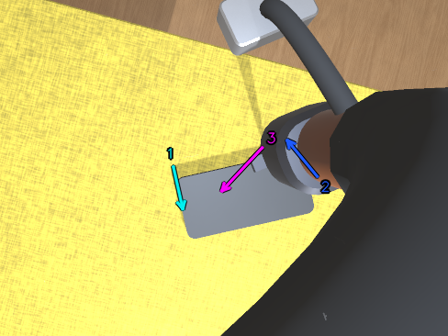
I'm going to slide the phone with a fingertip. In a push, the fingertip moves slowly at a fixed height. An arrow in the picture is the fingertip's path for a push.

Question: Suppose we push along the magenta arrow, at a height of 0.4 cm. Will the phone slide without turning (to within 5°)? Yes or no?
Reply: No
